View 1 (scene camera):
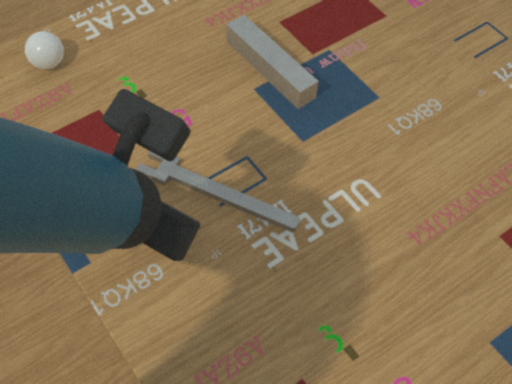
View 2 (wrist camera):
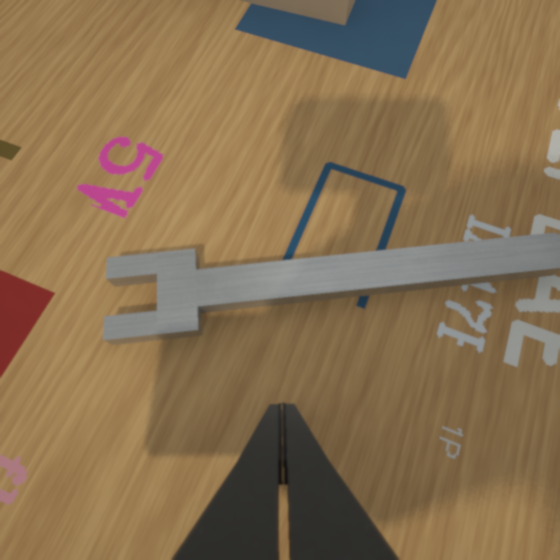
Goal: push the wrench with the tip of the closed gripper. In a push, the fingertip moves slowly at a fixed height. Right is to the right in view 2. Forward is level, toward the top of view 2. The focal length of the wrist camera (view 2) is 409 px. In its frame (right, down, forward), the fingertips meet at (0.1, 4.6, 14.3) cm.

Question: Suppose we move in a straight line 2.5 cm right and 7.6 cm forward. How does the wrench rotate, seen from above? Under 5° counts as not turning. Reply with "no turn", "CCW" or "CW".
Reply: no turn
